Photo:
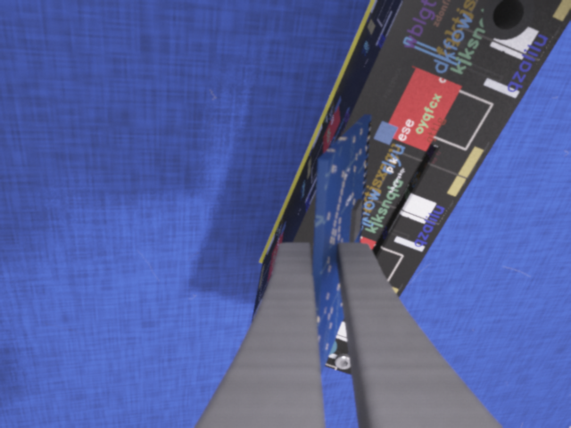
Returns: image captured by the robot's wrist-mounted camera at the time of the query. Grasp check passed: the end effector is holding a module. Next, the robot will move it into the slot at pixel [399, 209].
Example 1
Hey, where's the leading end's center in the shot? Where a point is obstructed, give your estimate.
(360, 203)

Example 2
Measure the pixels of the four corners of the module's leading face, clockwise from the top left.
(364, 115), (371, 115), (357, 282), (351, 281)

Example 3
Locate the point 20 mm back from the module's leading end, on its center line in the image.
(343, 235)

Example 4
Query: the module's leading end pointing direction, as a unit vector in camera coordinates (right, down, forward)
[0.30, -0.33, 0.89]

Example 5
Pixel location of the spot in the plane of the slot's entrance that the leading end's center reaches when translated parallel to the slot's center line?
(354, 159)

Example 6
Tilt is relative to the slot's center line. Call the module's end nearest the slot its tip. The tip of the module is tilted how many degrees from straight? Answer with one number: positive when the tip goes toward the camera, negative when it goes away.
-11°

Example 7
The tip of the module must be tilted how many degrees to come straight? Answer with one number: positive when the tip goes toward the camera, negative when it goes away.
+11°

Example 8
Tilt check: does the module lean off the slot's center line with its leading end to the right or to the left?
Right

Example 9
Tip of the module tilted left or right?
Right

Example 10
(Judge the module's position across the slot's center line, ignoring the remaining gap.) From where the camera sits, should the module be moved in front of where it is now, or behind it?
behind

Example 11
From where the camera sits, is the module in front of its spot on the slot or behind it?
in front

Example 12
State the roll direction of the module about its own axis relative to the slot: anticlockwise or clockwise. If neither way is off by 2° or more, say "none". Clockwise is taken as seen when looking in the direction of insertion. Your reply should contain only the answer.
Anticlockwise

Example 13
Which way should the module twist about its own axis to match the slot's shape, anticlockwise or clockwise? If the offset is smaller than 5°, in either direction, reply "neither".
Clockwise
